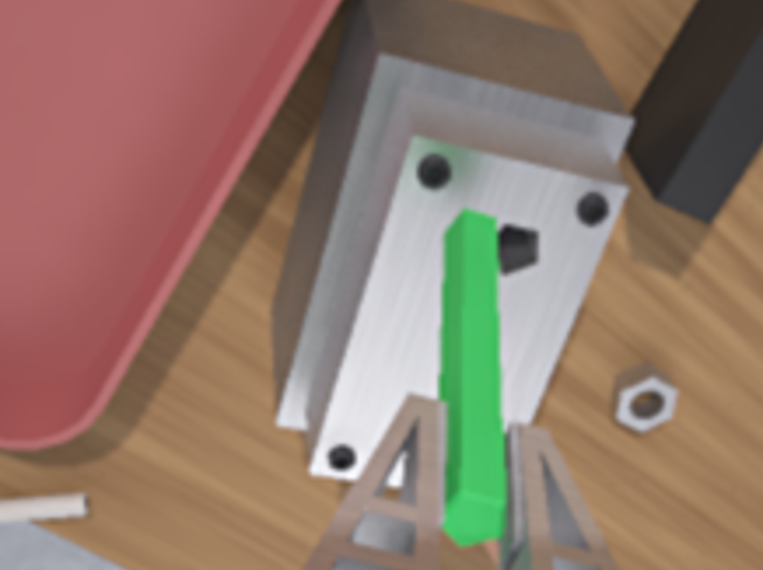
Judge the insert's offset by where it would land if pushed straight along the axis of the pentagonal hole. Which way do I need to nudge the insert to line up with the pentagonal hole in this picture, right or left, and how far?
Right, 6.0 mm
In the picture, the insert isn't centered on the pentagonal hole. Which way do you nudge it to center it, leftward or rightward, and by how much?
Rightward, 6.0 mm
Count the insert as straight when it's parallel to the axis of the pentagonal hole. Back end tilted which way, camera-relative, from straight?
Toward the camera.
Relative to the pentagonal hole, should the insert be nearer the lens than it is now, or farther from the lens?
Farther
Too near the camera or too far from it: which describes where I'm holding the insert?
Too near the camera.
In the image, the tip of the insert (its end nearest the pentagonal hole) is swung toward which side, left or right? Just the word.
right
